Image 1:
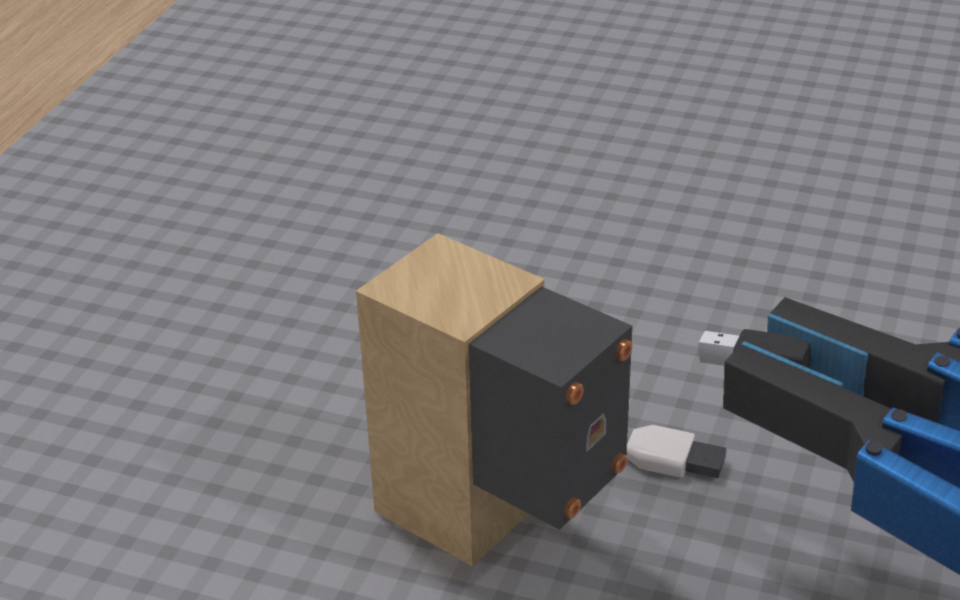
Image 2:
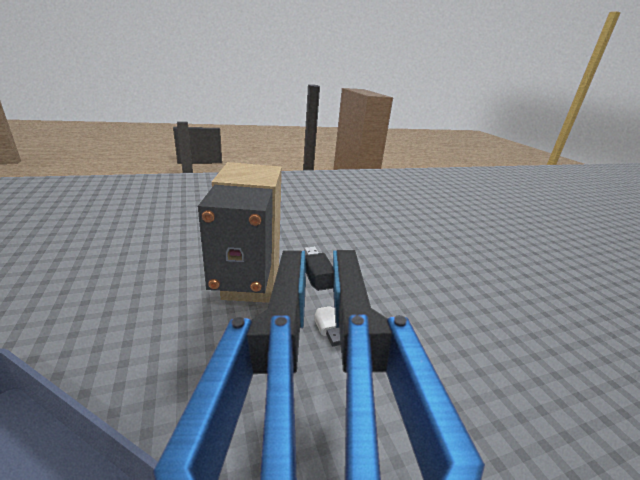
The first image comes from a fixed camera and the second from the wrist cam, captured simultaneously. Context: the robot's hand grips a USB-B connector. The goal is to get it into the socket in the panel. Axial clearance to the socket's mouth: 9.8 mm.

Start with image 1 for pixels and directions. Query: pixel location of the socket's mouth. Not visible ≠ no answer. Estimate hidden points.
(596, 431)

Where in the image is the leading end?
(702, 345)

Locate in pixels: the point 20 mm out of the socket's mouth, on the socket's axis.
(651, 457)

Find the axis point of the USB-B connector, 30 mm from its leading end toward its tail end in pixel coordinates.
(795, 359)

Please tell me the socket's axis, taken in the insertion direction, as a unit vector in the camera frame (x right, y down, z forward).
[-0.78, -0.35, 0.51]

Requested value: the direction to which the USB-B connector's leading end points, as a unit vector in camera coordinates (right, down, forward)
[-0.89, -0.13, 0.44]

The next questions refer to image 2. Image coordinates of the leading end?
(310, 253)

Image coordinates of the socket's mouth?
(234, 254)

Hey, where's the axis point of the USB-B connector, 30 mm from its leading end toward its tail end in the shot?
(323, 278)

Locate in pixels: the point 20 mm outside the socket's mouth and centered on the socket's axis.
(226, 274)

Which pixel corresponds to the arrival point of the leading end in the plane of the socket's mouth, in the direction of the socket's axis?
(310, 244)

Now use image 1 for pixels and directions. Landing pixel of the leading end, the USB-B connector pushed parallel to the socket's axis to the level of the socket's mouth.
(676, 333)

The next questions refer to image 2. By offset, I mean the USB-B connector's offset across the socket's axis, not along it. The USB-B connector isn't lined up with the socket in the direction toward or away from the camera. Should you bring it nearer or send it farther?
Farther

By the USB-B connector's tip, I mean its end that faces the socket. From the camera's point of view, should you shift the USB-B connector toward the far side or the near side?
The far side

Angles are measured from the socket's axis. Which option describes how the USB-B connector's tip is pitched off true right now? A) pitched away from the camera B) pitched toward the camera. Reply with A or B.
A

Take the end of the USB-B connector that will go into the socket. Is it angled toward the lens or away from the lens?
Away from the lens

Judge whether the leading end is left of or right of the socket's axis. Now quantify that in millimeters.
Right, 41 mm

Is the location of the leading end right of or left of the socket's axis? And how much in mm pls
Right, 41 mm

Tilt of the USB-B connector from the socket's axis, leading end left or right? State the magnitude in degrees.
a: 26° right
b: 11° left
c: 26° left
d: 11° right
b

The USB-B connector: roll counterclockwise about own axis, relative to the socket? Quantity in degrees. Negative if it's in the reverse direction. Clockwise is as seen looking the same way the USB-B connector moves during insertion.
5

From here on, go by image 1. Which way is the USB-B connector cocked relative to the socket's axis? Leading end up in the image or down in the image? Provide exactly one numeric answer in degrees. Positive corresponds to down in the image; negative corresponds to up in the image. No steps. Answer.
14

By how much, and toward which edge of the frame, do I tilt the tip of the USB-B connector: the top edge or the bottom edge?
14° toward the top edge

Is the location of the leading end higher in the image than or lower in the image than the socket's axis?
Higher

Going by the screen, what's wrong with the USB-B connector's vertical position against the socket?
It's high
